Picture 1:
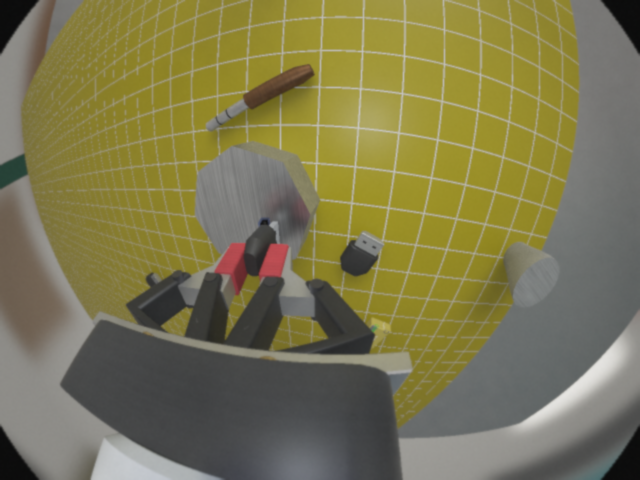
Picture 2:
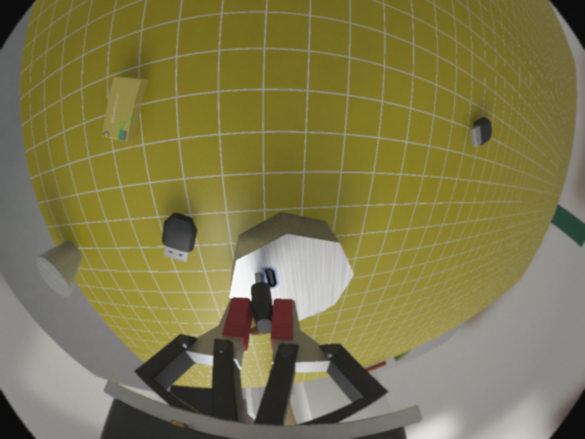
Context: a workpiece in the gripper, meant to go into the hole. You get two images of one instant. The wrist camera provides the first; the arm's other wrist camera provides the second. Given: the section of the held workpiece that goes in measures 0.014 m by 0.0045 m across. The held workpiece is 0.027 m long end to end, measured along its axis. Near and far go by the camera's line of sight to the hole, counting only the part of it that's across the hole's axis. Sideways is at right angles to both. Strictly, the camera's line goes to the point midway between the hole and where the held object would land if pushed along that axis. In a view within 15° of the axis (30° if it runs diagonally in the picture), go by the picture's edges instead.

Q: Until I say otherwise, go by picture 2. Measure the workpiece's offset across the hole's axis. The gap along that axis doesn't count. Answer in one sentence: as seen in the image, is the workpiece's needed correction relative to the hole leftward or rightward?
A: Its needed correction is rightward.
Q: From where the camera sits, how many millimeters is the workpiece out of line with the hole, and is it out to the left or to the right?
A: 5.7 mm, to the left
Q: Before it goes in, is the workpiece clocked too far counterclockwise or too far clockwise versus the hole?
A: clockwise
